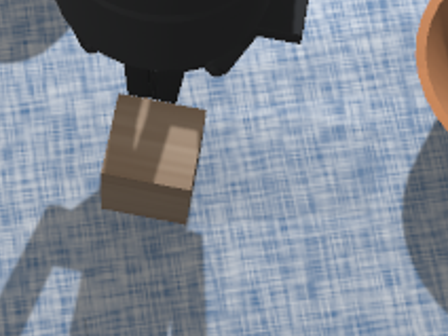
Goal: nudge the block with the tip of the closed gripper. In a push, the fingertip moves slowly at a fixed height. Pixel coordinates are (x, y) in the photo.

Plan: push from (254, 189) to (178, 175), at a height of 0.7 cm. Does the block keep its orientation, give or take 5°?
Yes
